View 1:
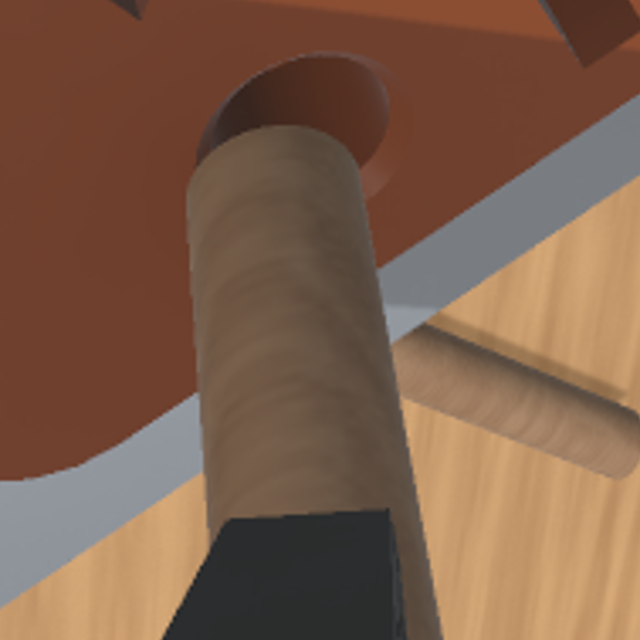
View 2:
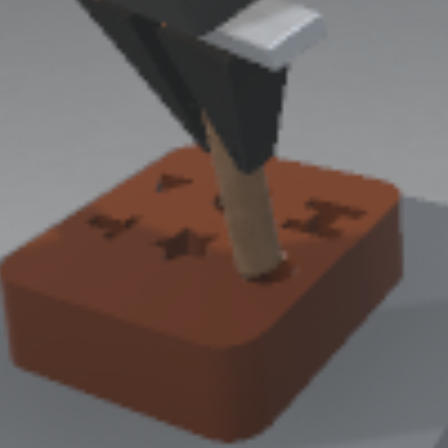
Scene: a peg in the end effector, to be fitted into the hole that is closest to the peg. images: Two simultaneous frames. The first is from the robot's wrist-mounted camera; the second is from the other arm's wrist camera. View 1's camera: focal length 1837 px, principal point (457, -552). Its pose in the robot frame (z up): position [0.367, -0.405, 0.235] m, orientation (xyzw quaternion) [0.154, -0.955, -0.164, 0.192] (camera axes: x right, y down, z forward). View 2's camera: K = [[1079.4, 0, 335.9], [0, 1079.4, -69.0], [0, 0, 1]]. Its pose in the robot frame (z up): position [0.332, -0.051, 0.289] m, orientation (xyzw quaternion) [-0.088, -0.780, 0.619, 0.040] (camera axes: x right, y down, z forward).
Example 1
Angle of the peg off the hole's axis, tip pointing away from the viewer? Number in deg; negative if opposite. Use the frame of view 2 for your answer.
4

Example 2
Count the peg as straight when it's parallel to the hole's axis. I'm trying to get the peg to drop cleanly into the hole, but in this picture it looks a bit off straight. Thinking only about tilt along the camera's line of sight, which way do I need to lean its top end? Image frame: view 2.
Away from the camera

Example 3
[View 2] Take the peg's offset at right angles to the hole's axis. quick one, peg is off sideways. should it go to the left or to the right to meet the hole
to the right

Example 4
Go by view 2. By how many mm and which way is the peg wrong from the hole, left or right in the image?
2.8 mm left

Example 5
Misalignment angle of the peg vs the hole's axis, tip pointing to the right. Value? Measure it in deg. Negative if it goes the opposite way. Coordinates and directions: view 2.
7

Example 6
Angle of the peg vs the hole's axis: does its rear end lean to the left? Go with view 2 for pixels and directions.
Yes

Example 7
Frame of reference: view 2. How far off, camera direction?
2.0 mm too close to the camera.

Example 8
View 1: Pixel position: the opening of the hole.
(306, 143)

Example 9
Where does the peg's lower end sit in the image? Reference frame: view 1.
(273, 193)

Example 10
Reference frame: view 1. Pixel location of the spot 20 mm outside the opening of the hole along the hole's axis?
(381, 359)

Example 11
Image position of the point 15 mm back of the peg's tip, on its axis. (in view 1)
(295, 367)

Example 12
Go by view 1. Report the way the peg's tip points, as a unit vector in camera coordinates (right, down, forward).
[-0.18, -0.40, 0.90]

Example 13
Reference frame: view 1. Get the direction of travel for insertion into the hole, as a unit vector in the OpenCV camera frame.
[-0.32, -0.37, 0.87]

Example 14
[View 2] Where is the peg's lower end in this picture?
(258, 260)

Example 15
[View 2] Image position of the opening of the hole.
(269, 267)

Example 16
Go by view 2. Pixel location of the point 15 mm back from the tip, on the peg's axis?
(248, 213)

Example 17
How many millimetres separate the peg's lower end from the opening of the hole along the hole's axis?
3.4 mm

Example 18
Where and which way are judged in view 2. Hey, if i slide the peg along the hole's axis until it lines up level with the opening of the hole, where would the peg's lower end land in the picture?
(259, 271)

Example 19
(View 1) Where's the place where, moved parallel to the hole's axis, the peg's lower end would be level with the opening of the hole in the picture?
(263, 159)

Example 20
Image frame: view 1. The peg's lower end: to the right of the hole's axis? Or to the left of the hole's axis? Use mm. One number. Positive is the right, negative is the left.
-3.4

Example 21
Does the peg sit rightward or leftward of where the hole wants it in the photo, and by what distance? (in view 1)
Leftward, 3.4 mm
